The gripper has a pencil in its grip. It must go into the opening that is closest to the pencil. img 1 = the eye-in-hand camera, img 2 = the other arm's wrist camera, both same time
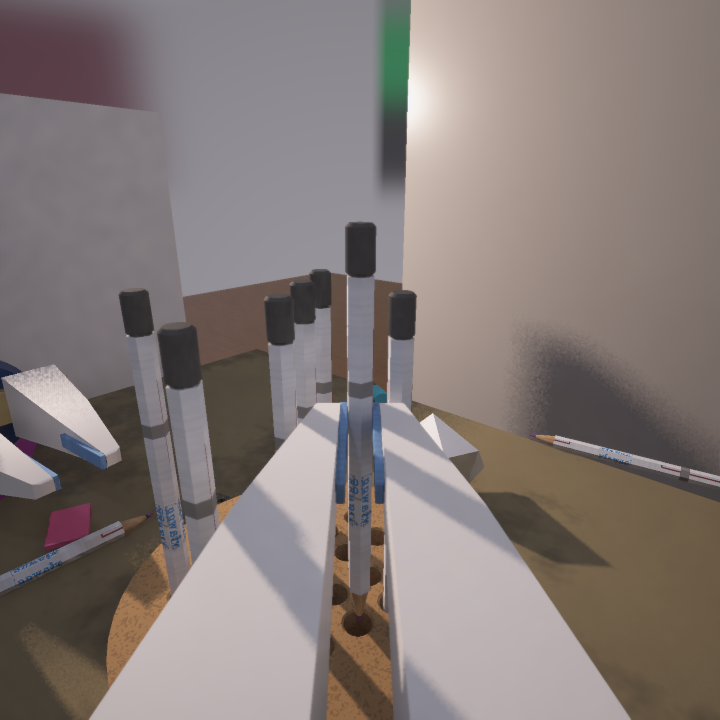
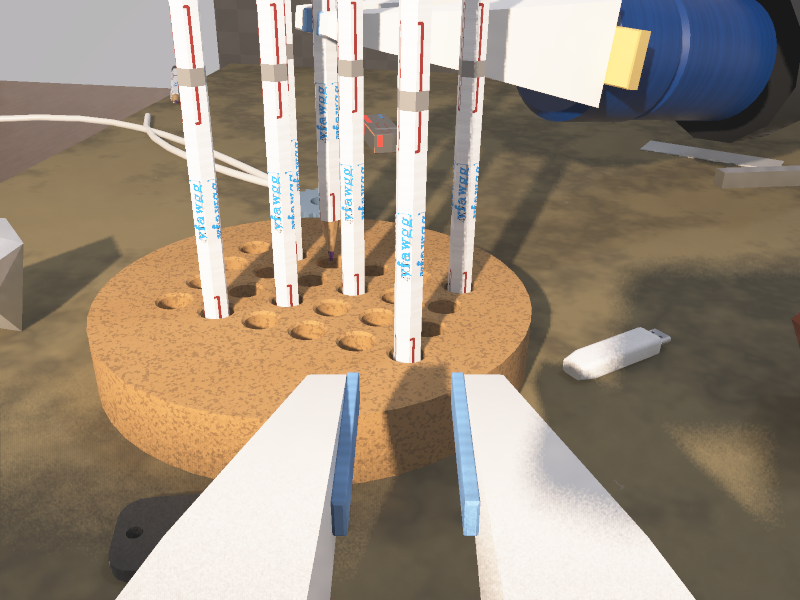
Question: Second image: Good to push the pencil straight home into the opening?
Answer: Yes. It's lined up and straight, so guide it straight in.
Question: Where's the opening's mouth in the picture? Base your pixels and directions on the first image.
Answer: (358, 622)
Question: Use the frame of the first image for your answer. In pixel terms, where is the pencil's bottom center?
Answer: (359, 621)
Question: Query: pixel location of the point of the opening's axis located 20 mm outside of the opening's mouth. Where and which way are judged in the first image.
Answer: (357, 579)
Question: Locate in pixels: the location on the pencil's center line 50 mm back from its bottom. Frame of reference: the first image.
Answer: (359, 507)
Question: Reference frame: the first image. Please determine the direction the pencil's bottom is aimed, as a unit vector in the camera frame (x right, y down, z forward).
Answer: [0.00, 0.94, 0.34]
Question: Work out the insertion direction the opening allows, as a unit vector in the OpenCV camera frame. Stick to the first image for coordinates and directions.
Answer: [0.00, 0.94, 0.34]
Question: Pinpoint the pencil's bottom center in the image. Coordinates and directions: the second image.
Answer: (331, 260)
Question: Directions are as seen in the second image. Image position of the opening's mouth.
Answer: (331, 261)
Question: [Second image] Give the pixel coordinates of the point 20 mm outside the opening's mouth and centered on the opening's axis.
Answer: (330, 210)
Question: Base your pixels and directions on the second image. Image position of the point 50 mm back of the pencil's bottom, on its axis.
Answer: (327, 124)
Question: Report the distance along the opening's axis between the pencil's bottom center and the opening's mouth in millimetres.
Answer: 0 mm
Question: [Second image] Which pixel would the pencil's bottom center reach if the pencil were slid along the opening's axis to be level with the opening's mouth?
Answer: (331, 261)
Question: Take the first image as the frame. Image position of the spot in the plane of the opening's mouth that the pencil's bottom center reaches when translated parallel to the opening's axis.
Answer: (359, 622)
